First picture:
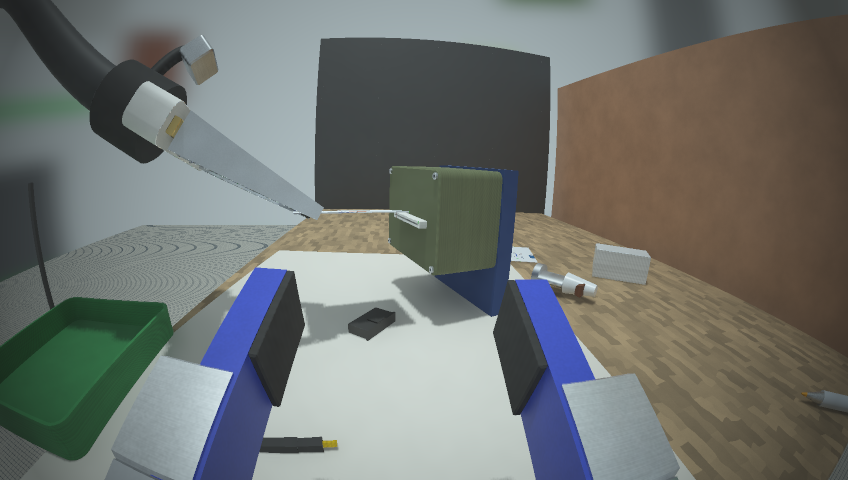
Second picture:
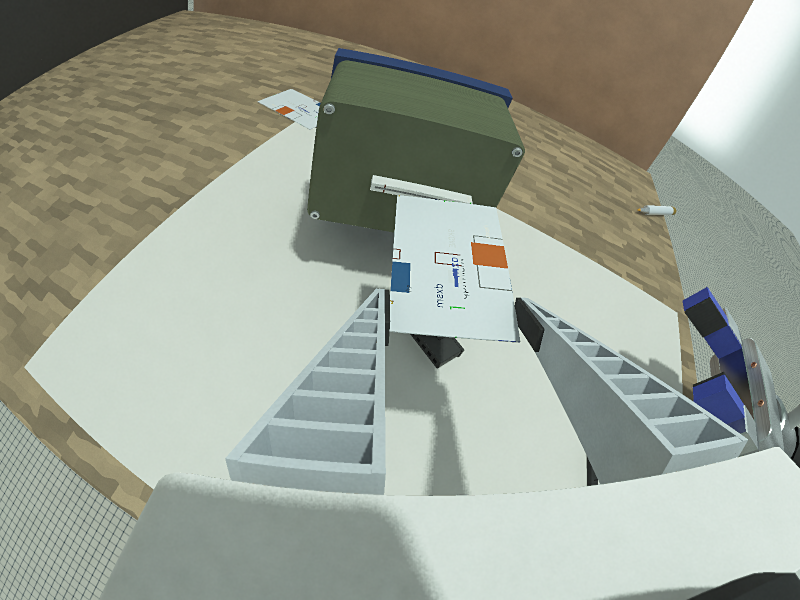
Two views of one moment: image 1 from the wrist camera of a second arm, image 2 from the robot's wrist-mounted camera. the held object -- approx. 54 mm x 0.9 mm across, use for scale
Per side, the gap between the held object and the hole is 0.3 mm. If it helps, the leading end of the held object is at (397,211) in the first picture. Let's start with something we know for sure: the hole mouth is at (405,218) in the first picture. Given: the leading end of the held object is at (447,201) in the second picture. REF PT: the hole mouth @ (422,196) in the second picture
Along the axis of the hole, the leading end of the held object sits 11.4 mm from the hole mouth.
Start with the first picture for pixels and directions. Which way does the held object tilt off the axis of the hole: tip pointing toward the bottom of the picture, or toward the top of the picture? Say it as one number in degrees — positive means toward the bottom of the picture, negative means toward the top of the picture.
2

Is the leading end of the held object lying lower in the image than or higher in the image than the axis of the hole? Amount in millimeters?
7.0 mm higher

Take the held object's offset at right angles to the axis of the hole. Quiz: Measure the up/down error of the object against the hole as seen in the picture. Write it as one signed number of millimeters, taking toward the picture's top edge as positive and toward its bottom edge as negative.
+7.0 mm

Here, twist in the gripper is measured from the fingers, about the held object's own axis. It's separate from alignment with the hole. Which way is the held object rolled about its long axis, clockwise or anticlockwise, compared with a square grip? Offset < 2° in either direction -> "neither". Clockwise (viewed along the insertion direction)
neither

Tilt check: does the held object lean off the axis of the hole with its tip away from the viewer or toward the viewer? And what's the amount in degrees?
1° toward

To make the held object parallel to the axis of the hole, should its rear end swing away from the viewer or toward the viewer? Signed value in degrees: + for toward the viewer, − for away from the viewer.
1

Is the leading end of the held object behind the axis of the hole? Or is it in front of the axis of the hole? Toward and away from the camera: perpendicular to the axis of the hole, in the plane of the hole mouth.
in front

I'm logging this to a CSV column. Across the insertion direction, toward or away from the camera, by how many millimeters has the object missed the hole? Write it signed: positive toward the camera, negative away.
12.6

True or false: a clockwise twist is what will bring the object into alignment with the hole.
True
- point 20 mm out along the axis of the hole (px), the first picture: (383,219)
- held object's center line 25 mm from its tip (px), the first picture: (368,211)
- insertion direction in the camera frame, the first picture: [0.91, -0.06, 0.40]
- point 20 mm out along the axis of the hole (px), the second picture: (423,220)
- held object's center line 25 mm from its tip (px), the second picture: (449,232)
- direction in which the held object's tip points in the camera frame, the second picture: [0.04, -0.78, 0.62]
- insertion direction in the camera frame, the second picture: [0.02, -0.80, 0.60]
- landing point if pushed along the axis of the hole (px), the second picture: (446,188)
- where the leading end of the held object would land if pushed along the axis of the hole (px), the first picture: (410,210)

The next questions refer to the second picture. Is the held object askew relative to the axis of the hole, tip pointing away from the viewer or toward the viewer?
away

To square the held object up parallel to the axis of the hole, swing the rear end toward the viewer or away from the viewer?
away
